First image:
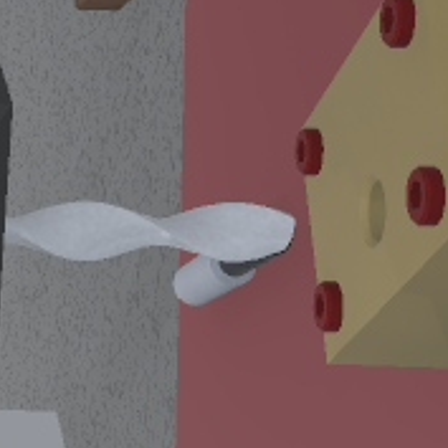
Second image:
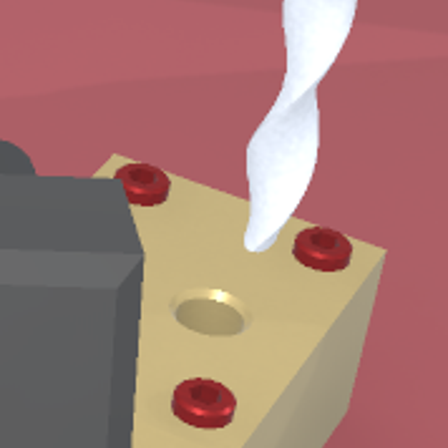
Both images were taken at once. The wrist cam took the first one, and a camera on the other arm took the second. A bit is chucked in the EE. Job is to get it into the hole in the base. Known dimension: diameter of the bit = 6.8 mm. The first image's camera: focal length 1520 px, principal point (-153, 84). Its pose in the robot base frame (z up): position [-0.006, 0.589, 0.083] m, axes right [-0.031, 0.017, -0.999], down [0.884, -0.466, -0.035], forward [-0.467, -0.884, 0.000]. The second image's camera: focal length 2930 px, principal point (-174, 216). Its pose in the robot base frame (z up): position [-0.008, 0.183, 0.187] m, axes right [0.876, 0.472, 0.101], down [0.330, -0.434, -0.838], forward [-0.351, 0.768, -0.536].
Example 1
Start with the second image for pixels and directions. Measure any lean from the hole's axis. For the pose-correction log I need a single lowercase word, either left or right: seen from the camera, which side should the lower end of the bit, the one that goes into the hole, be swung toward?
right
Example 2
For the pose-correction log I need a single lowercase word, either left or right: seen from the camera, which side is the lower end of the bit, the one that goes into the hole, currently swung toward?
left
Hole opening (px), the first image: (372, 211)
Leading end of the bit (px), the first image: (286, 232)
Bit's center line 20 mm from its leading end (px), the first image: (111, 231)
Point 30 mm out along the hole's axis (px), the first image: (112, 202)
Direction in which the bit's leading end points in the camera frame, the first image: [1.00, 0.01, 0.02]
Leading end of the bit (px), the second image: (260, 235)
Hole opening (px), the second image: (210, 312)
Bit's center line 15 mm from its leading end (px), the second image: (293, 109)
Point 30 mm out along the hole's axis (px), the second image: (263, 58)
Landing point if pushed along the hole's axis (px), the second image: (242, 320)
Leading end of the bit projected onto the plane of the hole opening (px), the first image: (377, 235)
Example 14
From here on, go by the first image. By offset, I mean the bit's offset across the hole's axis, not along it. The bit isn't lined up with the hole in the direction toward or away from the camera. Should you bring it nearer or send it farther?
Farther
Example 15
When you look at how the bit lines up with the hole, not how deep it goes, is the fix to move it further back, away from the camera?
Yes
